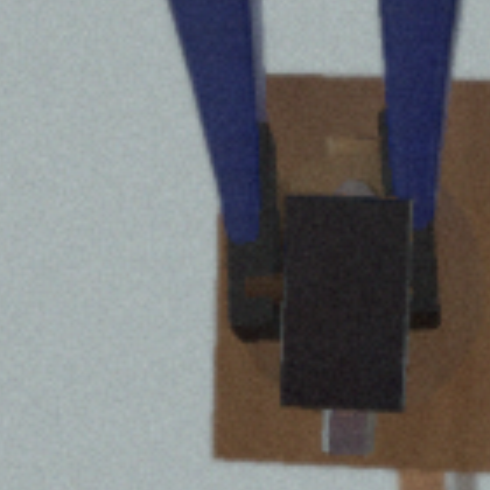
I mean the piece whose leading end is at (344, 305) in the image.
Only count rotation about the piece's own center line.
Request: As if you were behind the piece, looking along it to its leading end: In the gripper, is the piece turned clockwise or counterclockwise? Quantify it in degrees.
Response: Counterclockwise, 6.5 deg
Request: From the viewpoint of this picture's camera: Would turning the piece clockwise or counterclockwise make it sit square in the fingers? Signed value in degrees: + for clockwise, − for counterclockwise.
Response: -6.5
